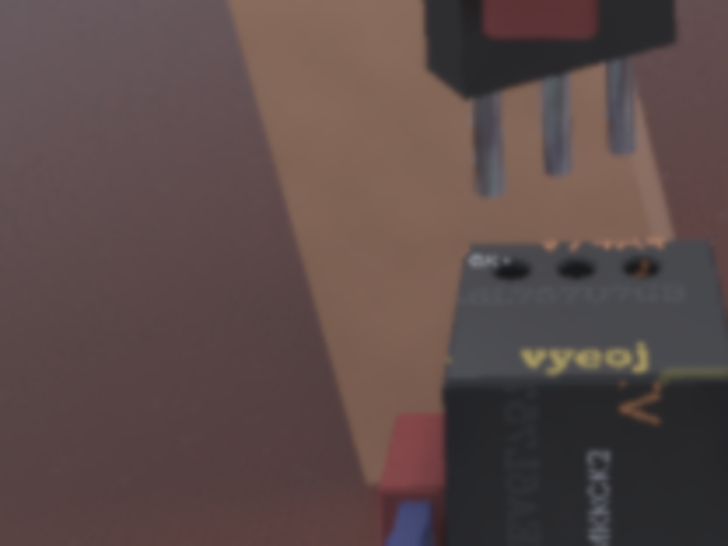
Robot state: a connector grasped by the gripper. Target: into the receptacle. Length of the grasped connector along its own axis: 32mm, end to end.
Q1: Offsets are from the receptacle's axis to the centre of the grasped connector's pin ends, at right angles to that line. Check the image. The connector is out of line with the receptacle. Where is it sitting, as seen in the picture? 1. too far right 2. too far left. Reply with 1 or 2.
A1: 2

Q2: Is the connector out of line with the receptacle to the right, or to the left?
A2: left

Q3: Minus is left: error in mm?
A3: -1.9 mm

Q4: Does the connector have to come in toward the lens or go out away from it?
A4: out

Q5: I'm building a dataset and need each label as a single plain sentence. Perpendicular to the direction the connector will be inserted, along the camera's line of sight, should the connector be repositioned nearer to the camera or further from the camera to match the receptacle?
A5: It should be repositioned further from the camera.

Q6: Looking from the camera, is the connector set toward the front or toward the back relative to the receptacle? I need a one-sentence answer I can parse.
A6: It is set toward the front.

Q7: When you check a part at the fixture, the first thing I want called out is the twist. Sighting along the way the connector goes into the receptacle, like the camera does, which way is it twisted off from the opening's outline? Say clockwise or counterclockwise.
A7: counterclockwise

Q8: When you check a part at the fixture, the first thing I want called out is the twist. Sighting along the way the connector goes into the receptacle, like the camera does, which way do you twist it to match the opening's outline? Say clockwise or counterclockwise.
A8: clockwise
